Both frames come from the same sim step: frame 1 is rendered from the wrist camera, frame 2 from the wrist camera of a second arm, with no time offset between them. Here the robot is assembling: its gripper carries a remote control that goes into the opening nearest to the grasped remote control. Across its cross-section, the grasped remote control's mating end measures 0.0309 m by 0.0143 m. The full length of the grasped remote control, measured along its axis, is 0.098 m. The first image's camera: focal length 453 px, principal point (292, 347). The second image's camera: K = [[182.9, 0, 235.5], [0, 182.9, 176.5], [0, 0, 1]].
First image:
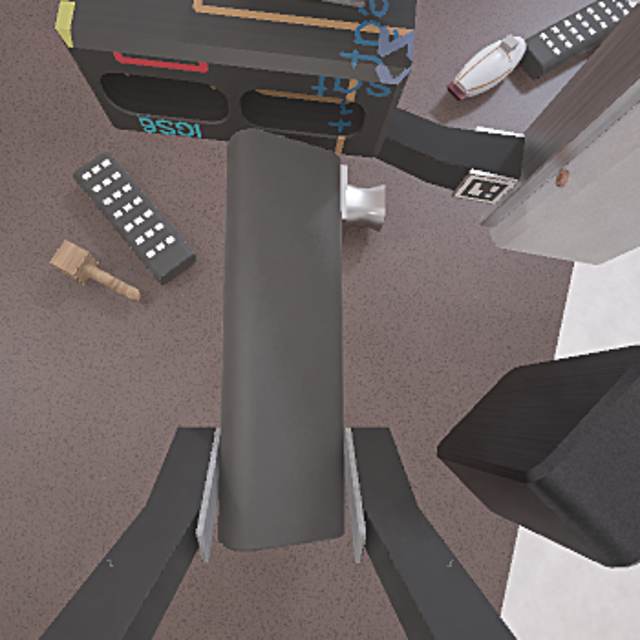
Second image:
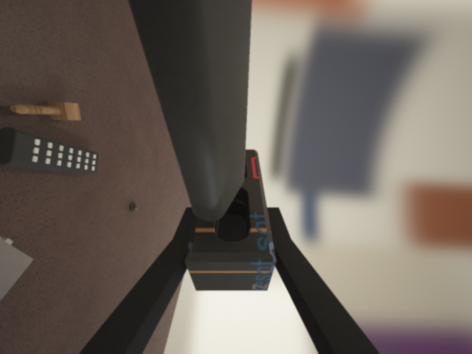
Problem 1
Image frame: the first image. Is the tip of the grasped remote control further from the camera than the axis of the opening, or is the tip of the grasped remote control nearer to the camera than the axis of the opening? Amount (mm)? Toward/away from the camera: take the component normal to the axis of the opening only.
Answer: 5.5 mm further

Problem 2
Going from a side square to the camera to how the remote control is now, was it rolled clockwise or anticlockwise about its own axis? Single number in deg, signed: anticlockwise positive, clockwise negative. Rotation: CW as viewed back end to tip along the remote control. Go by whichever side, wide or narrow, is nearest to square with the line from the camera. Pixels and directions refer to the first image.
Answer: -25.7

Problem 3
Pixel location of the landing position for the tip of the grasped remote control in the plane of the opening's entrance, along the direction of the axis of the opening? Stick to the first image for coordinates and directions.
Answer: (288, 127)

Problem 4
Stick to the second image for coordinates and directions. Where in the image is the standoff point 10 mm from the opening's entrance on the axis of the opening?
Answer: (232, 194)

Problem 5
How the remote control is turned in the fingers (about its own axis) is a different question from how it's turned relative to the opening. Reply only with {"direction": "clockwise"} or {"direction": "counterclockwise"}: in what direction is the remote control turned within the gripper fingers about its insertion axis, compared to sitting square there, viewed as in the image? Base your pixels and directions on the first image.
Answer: {"direction": "clockwise"}

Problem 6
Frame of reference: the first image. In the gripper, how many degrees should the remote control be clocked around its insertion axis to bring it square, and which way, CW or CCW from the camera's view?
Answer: 26.7° CCW

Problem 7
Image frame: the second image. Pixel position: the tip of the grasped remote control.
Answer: (220, 192)

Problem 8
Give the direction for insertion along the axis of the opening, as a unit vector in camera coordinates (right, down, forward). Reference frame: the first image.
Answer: [0.11, -0.98, 0.14]

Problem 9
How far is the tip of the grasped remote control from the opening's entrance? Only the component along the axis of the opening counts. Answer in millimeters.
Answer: 7.4 mm

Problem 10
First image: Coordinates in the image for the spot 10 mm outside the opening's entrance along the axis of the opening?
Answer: (298, 151)

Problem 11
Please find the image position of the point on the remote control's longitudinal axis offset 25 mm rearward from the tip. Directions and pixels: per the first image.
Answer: (284, 243)

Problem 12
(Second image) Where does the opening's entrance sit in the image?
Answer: (232, 209)

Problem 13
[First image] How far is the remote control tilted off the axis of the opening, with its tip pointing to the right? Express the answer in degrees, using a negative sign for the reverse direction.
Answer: -5.9

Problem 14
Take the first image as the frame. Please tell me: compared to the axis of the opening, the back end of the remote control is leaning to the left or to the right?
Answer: Right

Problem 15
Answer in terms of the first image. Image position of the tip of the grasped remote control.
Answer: (285, 152)

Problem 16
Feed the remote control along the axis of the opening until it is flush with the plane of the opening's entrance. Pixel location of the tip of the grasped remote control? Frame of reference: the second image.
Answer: (221, 203)

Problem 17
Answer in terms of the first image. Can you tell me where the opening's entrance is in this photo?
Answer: (302, 115)

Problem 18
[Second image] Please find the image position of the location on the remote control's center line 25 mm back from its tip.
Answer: (215, 148)

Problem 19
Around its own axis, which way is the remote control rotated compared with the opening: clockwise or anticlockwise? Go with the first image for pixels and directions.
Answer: Clockwise

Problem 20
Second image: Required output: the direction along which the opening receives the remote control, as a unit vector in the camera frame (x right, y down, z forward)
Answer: [0.00, 0.77, 0.64]

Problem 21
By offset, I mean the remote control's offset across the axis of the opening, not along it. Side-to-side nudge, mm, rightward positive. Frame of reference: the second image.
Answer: 5.1 mm

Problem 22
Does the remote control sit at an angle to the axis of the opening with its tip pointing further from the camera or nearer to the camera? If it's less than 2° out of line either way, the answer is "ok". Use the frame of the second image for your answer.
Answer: Further

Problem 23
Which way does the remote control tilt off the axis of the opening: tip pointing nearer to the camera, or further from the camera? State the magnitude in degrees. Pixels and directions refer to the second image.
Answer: 5.9° further
